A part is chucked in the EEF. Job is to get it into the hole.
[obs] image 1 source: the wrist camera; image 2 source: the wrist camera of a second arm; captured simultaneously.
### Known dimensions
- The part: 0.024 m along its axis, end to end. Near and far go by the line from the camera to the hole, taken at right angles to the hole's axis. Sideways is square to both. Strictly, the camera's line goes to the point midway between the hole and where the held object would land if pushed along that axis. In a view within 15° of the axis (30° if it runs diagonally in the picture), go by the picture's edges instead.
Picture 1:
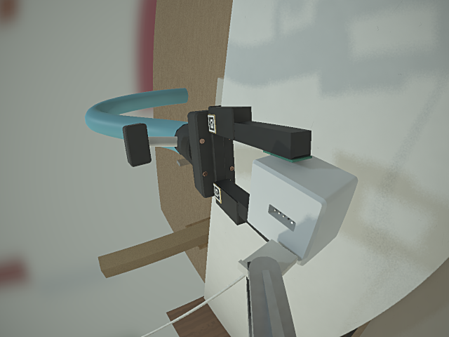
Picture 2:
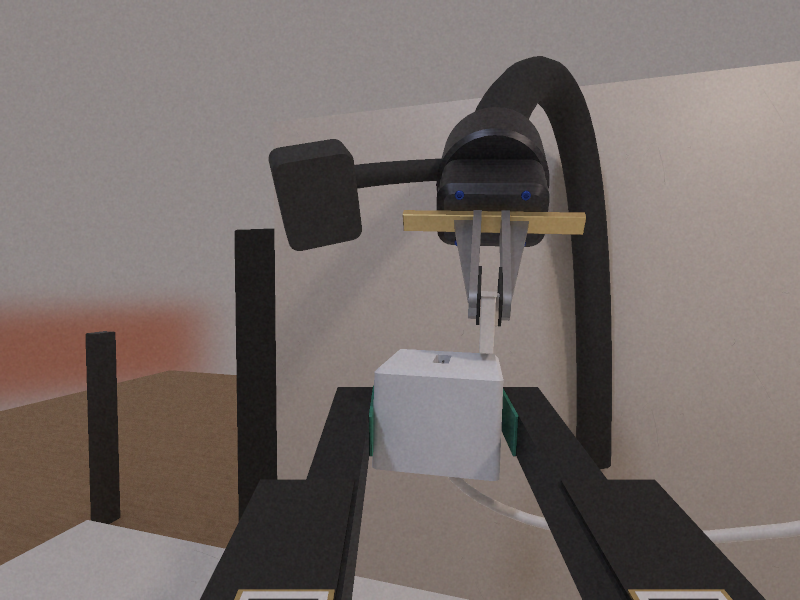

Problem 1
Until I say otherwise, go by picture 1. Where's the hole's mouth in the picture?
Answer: (281, 217)

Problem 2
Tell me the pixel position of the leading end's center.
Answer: (283, 250)

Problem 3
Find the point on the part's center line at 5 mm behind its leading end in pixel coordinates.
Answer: (277, 256)

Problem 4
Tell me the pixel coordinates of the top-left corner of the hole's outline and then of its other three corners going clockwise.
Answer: (269, 203), (296, 222), (293, 232), (267, 212)

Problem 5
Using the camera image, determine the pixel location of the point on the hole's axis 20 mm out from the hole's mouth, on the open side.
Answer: (250, 234)

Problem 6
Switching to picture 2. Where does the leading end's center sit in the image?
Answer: (485, 352)

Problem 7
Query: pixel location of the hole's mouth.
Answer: (442, 358)

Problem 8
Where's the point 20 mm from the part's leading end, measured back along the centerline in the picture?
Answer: (488, 302)

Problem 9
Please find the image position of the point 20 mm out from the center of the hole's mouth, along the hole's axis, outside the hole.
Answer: (444, 307)

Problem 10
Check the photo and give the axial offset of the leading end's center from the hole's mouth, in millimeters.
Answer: 2.0 mm

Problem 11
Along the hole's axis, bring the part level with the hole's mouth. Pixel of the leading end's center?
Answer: (485, 357)

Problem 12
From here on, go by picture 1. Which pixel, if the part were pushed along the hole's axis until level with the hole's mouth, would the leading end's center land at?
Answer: (286, 248)

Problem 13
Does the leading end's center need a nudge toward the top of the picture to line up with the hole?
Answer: Yes

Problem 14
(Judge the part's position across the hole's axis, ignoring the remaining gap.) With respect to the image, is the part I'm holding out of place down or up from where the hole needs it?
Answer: down

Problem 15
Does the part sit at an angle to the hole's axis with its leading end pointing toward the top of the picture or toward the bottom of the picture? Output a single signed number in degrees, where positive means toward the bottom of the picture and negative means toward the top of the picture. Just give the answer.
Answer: -5.9

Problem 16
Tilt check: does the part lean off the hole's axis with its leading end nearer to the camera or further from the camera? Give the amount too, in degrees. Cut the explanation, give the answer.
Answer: Further, 2.7 degrees

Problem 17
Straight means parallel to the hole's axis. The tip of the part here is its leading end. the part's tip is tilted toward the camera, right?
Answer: no
